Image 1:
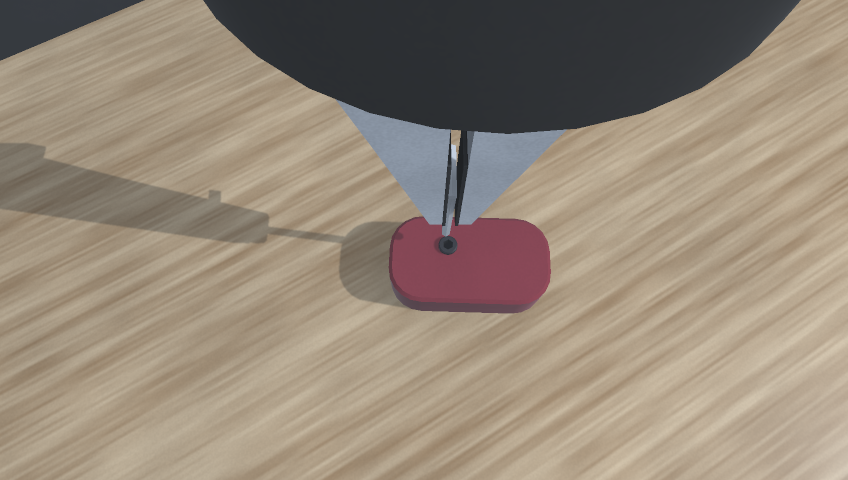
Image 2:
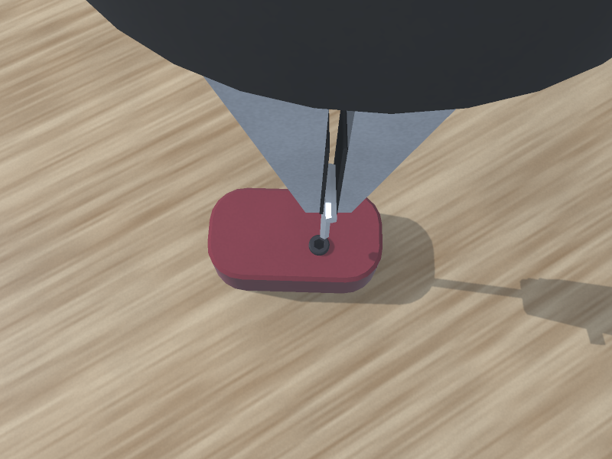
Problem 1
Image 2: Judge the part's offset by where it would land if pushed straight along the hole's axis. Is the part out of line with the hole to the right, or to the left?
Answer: right
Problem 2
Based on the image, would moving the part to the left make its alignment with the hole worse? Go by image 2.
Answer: No
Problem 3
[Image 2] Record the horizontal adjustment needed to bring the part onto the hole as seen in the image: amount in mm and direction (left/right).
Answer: 1.3 mm left
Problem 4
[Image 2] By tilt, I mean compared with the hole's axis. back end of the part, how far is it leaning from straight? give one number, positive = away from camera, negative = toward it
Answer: +4.5°
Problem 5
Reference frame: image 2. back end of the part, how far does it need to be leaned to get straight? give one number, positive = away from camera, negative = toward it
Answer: -4.5°
